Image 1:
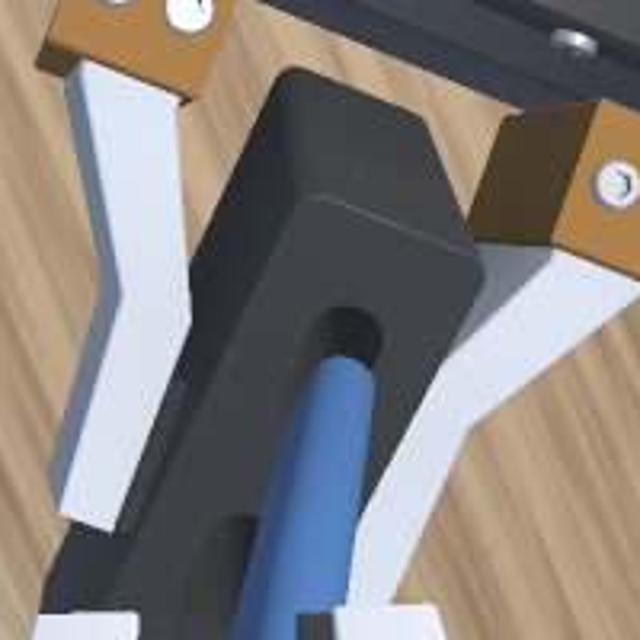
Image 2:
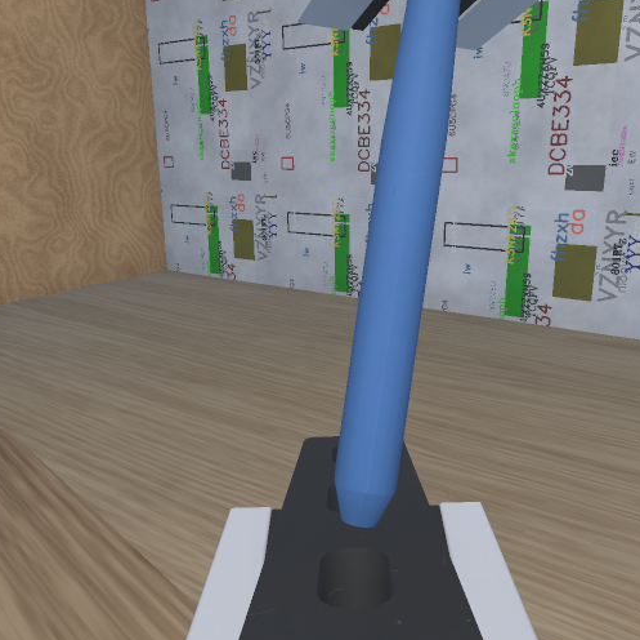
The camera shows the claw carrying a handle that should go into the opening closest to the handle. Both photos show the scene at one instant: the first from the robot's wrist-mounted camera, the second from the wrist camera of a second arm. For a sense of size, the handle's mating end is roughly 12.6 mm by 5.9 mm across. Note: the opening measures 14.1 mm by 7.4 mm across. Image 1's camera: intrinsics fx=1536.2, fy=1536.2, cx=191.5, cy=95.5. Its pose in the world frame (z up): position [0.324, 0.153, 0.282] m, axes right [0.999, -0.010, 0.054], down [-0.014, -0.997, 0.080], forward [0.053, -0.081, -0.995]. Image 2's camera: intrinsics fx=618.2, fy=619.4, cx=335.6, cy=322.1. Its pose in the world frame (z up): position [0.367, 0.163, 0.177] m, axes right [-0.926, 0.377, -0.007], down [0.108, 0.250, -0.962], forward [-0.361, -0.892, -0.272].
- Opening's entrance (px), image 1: [331, 368]
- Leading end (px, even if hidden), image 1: [330, 398]
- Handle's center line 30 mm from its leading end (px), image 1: [296, 570]
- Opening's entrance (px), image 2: [354, 575]
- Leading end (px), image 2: [358, 513]
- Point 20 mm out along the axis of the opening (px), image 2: [348, 377]
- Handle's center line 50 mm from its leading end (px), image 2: [430, 12]
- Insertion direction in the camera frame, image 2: [0.03, 1.00, 0.03]
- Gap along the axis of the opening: 6 mm
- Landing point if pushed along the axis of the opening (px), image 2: [360, 574]
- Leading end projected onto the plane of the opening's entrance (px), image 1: [325, 366]
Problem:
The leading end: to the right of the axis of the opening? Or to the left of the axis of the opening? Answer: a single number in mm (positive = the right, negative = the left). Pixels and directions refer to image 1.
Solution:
0
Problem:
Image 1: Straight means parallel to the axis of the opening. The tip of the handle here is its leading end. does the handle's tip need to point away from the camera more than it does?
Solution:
no
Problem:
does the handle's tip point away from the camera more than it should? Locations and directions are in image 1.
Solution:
yes
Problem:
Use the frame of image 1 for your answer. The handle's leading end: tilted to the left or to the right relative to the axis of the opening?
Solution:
Right
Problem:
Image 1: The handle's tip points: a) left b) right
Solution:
b
